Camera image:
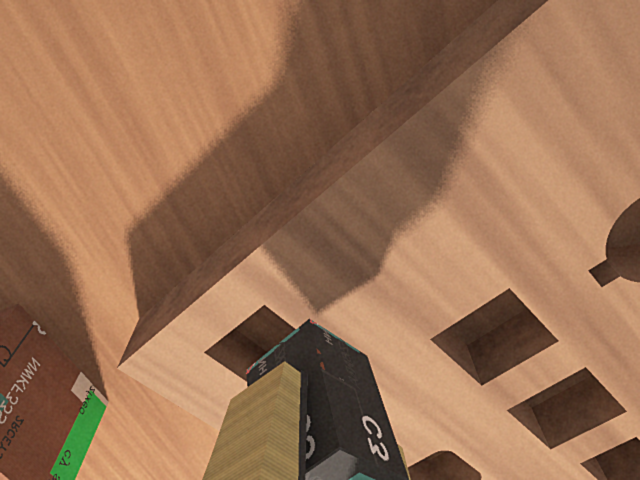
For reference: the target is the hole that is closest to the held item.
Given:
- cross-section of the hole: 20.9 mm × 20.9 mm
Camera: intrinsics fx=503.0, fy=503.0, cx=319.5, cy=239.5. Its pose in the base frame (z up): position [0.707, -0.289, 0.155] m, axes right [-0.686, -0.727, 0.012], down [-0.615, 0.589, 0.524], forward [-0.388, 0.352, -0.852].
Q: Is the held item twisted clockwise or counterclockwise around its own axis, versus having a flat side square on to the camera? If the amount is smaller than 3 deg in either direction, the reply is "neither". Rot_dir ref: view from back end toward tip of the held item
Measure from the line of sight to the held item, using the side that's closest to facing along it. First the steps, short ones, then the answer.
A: Across its tip, its midline runs from (277, 385) to (339, 336)
Square to the camera, that would run from (265, 371) to (349, 352)
So it's rolled about 36° counterclockwise
Final answer: Counterclockwise
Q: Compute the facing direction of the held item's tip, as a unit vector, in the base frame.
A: [0.17, 0.08, -0.98]
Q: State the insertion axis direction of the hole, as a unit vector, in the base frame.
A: [0.00, 0.00, -1.00]
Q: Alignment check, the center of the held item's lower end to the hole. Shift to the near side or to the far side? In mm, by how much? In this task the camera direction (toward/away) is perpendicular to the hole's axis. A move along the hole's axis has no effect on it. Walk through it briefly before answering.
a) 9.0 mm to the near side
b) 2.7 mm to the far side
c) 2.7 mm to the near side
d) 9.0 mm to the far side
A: Tip at (307, 361), hole at (266, 353)
Gap along the axis ≈ 11.0 mm
Pushed straight in, it lands at (308, 326)
Its miss has a component of 28.9 px to the near side
Scale that way ≈ 3.2 px/mm
Offset = 28.9 / 3.2 = 9.0 mm
Final answer: d
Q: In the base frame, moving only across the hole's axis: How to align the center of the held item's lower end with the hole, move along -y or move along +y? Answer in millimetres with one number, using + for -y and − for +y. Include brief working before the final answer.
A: Move right ≈ -9.4 mm, along [-0.74, -0.67, 0.00]
Move to the far side ≈ 9.0 mm, along [-0.67, 0.74, 0.00]
y: -9.4 × -0.67 + 9.0 × 0.74 = 13.0 mm
Final answer: -13.0
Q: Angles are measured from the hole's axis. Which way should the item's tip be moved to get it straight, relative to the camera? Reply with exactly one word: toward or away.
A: away
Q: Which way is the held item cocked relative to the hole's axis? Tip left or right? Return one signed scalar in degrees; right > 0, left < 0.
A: -10
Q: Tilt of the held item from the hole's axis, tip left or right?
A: Left
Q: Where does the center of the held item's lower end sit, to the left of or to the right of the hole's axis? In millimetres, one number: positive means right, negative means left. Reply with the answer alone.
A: 9.4
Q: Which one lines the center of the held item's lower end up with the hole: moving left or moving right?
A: Left
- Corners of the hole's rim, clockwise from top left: (203, 352), (264, 304), (328, 354), (267, 396)
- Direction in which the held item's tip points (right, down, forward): [-0.18, -0.58, 0.80]
